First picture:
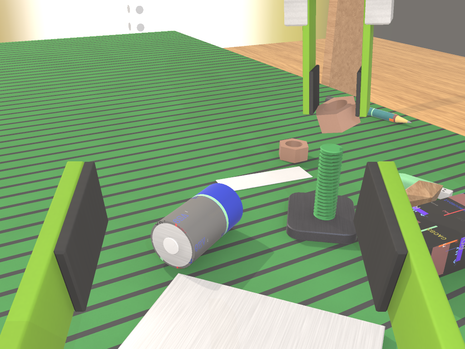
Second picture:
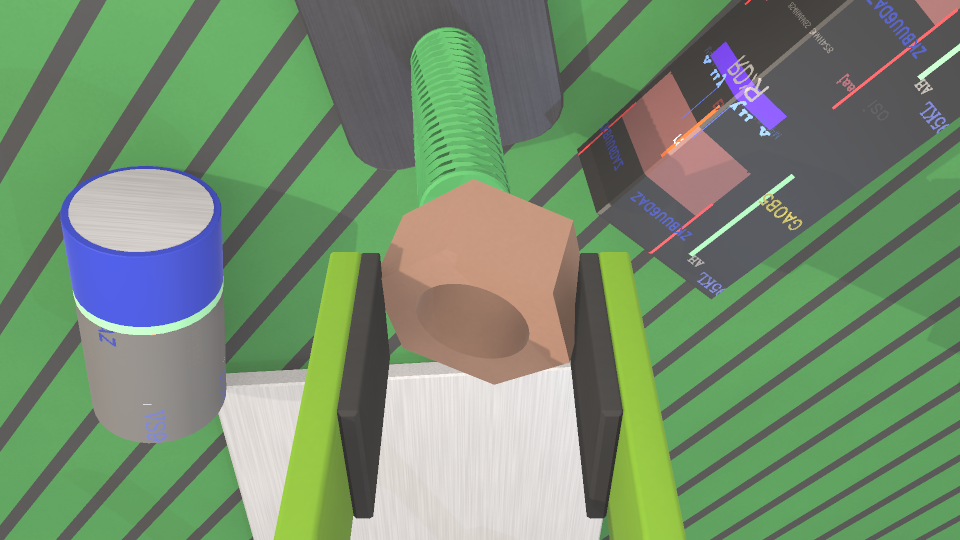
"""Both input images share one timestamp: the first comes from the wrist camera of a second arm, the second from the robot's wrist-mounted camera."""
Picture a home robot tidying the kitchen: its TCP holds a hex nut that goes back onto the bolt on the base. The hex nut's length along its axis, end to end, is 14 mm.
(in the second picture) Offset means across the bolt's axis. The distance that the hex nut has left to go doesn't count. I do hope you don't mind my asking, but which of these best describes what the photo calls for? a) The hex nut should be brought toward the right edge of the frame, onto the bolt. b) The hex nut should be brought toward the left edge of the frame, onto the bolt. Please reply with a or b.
b
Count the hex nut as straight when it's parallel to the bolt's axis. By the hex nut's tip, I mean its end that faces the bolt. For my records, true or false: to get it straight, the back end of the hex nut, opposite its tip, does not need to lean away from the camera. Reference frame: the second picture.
True
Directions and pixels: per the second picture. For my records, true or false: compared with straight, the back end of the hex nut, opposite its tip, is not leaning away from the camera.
False
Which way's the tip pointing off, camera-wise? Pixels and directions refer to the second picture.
Toward the camera.
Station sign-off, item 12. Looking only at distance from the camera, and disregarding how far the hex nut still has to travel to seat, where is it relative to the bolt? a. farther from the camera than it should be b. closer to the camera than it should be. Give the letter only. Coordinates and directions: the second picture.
b
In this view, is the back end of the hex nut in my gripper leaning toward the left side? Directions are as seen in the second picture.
Yes
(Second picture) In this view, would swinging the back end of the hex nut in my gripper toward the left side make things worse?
Yes
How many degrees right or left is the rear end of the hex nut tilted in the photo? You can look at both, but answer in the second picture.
21° left.
